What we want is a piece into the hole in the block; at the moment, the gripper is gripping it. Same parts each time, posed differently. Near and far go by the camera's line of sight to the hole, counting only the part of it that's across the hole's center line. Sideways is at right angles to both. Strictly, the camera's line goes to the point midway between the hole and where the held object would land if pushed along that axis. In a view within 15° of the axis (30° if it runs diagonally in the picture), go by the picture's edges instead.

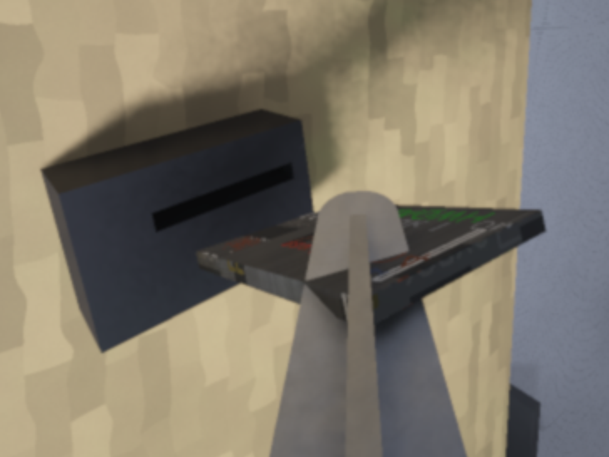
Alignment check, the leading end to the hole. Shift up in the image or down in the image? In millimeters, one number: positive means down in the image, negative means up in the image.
-1.8

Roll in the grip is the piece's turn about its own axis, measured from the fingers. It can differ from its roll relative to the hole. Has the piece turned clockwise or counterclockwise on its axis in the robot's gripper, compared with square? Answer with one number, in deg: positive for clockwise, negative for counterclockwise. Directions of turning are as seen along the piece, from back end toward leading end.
12

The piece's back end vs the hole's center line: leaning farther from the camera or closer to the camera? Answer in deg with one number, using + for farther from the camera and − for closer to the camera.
-11

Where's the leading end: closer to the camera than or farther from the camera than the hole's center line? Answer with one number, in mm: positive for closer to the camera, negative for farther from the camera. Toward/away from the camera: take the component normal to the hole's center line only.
-1.9
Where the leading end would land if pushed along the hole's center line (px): (230, 202)

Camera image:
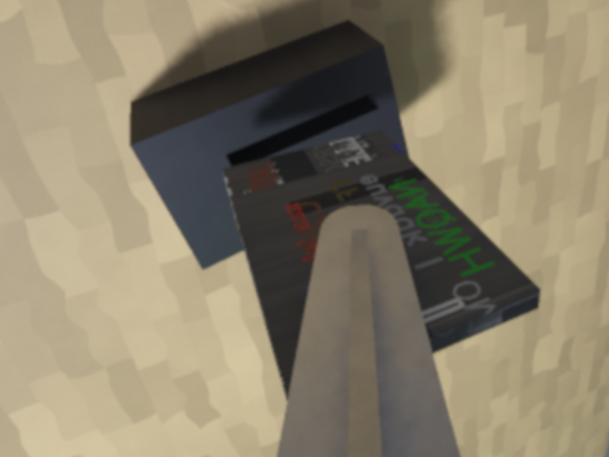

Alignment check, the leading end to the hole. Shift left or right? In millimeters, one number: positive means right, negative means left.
3.4

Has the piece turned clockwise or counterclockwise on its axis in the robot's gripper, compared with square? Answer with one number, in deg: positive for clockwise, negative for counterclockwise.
0

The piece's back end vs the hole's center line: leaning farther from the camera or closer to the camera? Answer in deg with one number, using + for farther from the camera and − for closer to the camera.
-2
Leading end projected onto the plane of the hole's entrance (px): (295, 136)

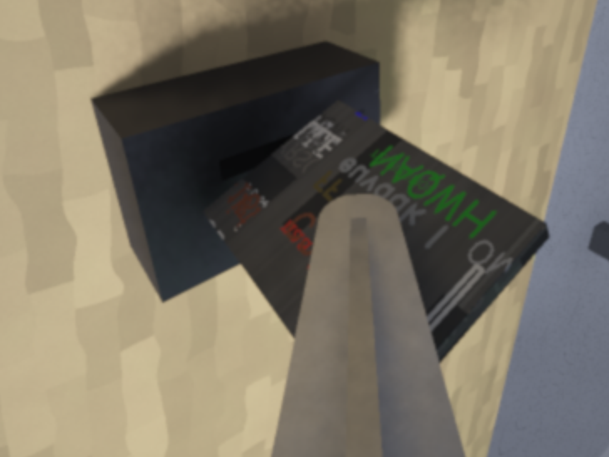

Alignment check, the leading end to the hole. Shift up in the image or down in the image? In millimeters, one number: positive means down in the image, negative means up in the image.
-6.8

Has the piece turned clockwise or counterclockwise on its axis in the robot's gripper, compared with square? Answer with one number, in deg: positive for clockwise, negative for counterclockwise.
-23

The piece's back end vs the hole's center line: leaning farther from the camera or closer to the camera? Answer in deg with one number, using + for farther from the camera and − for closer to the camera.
-2

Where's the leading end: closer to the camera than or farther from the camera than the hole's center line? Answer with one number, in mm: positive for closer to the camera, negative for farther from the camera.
5.7
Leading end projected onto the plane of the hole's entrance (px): (271, 152)

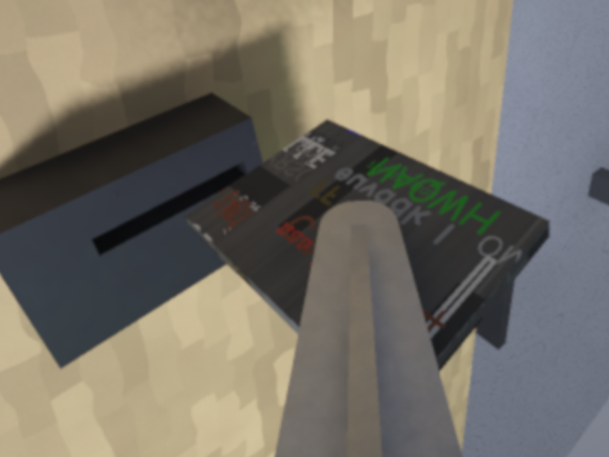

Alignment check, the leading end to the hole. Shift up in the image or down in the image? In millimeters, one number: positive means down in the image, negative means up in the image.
22.1

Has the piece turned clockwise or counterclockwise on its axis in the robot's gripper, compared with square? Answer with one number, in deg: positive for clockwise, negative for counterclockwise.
-11
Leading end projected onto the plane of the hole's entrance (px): (213, 131)

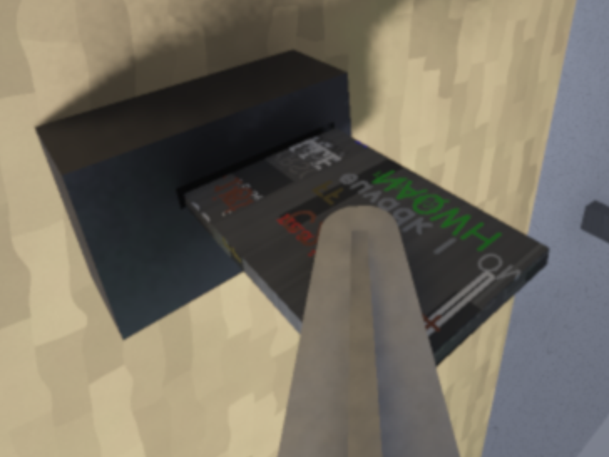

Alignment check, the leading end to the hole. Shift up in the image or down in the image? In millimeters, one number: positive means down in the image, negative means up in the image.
0.0

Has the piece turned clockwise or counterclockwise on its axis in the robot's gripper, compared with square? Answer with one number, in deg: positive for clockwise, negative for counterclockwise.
0

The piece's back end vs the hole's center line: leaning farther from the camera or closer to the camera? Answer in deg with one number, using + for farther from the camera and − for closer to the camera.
0

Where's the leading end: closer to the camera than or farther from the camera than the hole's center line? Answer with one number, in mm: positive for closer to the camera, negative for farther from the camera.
0.0
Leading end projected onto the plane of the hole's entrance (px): (264, 161)

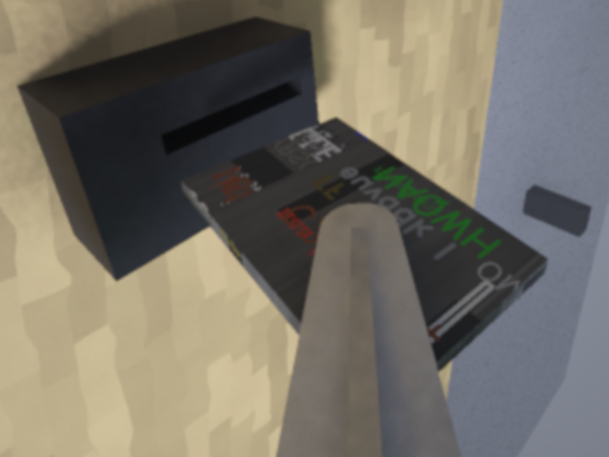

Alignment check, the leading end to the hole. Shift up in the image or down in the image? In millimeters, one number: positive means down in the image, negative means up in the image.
-6.2

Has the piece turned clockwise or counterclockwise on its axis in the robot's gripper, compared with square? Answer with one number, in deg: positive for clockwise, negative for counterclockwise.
0

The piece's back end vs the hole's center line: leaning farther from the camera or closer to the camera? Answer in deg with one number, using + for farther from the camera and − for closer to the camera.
-1

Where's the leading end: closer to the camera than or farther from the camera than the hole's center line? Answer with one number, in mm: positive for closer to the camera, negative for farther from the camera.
2.5
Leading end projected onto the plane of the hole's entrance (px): (222, 128)

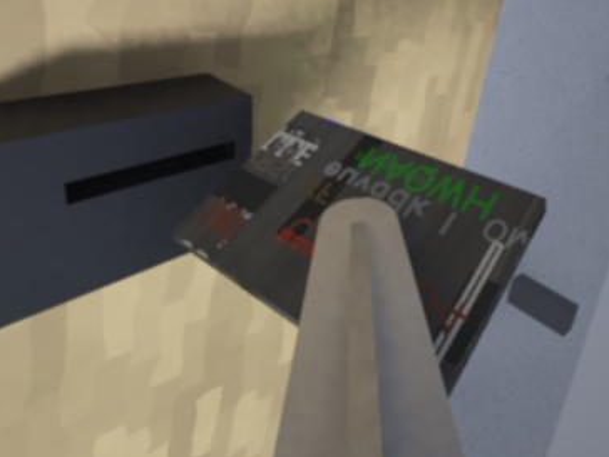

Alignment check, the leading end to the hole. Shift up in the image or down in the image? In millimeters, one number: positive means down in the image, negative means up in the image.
12.7

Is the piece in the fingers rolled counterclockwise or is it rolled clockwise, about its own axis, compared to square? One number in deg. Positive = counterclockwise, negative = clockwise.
16

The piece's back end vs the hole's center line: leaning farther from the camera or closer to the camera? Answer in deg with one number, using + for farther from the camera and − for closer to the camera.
5
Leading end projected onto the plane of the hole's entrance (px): (192, 133)

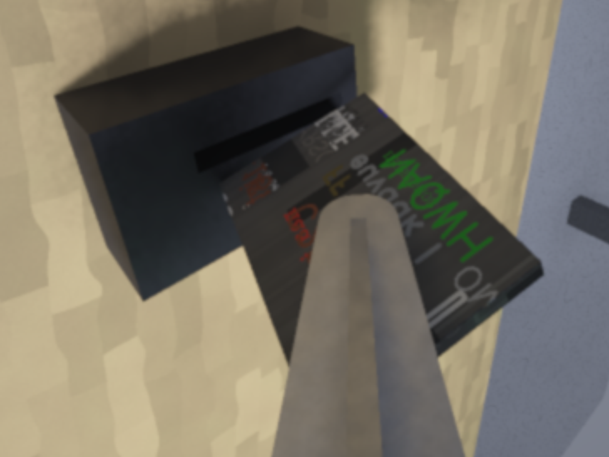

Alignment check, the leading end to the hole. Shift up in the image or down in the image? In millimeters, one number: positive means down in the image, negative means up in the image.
0.0

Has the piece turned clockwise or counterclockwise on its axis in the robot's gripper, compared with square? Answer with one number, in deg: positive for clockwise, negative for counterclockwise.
-21

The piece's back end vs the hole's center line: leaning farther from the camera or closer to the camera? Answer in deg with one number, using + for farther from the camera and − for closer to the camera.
-8

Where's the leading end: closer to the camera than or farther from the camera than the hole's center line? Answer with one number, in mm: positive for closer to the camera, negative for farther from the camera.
-2.4
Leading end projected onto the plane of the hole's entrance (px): (282, 132)
